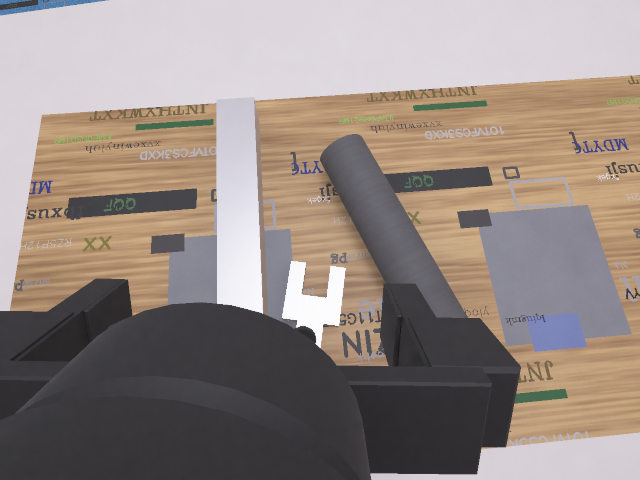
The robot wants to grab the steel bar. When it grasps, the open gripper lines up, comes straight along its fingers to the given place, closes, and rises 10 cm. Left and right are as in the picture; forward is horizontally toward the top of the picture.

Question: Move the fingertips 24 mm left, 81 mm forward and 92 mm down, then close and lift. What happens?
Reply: It's held firmly, and lifts cleanly.

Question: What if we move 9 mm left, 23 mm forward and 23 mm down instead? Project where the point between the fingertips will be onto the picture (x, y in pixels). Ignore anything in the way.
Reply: (246, 260)

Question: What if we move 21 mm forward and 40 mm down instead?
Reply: (272, 275)
